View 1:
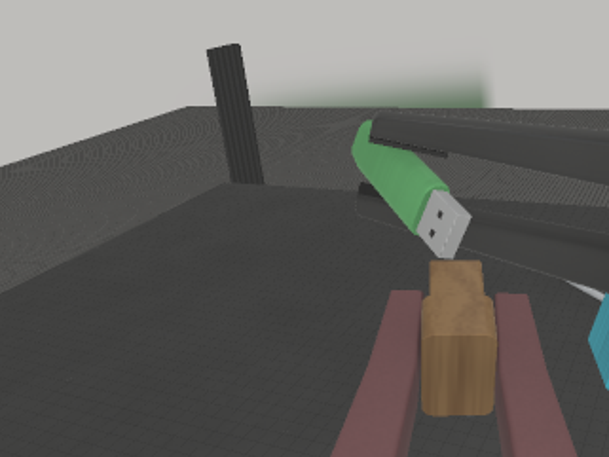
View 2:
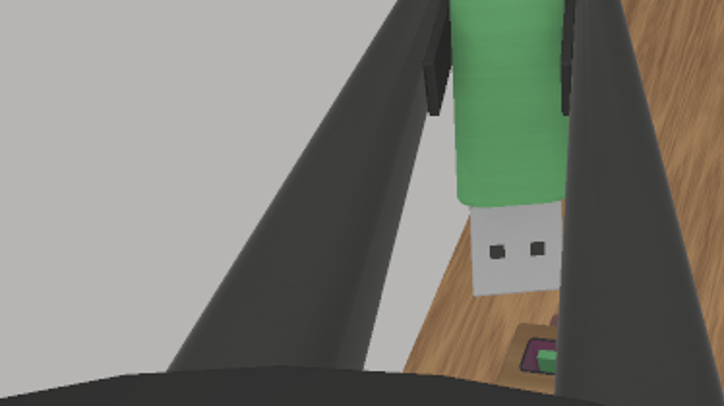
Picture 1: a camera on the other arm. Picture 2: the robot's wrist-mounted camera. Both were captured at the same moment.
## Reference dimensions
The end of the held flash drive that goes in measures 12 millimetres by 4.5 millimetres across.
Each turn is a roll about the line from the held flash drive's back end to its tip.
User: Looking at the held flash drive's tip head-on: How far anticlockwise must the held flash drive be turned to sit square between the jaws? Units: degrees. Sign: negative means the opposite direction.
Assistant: 9

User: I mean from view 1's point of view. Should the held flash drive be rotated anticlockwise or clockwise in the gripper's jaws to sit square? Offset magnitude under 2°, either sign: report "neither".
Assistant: anticlockwise

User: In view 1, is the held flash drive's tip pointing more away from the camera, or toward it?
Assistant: toward
